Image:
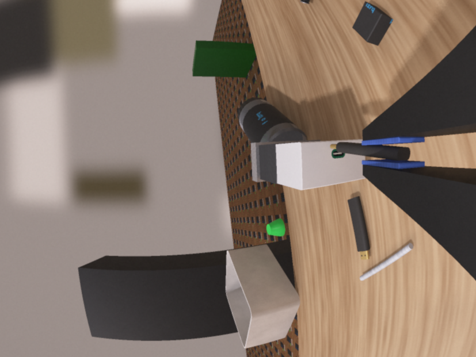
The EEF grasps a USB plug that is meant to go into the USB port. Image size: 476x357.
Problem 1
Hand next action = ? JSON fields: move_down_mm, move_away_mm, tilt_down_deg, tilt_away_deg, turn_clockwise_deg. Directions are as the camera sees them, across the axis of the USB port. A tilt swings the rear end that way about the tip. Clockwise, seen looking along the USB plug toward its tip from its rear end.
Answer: {"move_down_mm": 4.3, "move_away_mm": 4.0, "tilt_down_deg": -6, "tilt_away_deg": -1, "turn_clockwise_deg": -3}

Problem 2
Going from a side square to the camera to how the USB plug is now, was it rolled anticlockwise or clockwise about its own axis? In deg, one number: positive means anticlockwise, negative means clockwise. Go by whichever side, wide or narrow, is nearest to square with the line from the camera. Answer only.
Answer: 5
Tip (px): (335, 146)
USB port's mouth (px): (338, 153)
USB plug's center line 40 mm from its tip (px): (390, 152)
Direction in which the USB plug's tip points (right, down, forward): [-0.23, -0.04, 0.97]
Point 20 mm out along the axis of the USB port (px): (362, 153)
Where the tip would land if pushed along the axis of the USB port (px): (333, 146)
